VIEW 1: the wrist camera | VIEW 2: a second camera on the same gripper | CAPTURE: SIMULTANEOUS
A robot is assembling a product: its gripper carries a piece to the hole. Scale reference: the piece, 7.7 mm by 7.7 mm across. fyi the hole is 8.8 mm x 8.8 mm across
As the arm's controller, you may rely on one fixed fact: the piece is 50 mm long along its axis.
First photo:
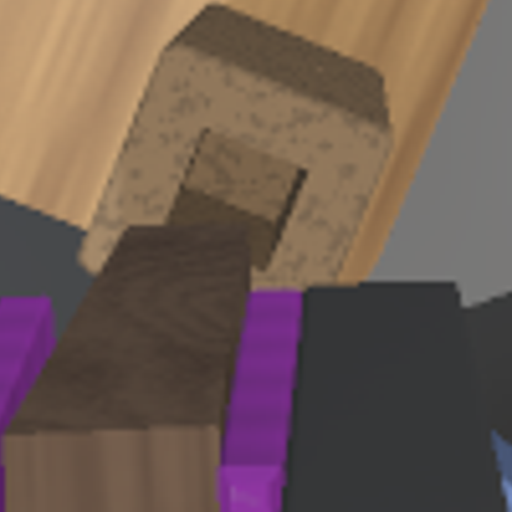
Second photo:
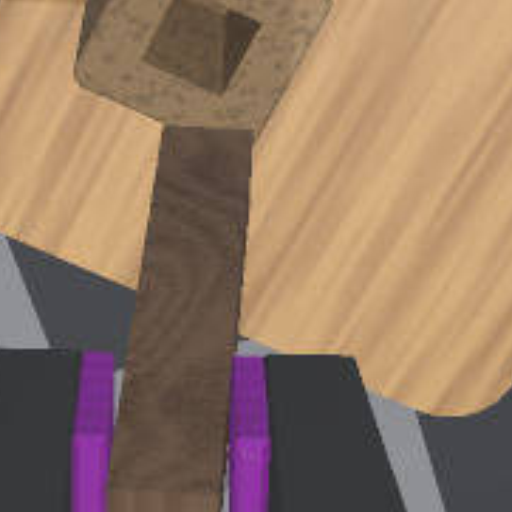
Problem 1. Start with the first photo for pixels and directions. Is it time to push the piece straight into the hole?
No. Swing the piece's back end 3 degrees toward the bottom of the picture, pivoting on its tip. Twist it 24 degrees clockwise, as seen from its back end. Move the piece 1.3 mm to the right. Then guide it straight in.
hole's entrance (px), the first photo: (235, 200)
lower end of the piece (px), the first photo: (189, 284)
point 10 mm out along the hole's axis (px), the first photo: (226, 226)
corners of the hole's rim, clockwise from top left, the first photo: (204, 127), (309, 170), (266, 273), (161, 230)
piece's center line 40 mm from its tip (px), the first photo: (137, 460)
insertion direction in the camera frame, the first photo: [-0.02, -0.11, 0.99]
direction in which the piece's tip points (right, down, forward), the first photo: [-0.05, -0.05, 1.00]
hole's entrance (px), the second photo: (200, 41)
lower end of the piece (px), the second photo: (206, 166)
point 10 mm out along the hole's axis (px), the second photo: (197, 87)
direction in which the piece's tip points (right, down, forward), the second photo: [0.07, -0.60, 0.79]
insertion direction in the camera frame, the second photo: [0.04, -0.56, 0.83]
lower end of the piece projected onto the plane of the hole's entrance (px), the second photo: (214, 39)
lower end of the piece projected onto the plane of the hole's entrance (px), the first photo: (219, 205)
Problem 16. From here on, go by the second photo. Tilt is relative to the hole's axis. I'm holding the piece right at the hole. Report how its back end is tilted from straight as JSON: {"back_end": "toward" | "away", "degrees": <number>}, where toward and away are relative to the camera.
{"back_end": "away", "degrees": 3}
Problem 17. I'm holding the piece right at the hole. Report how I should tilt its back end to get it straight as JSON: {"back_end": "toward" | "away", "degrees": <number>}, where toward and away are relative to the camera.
{"back_end": "toward", "degrees": 3}
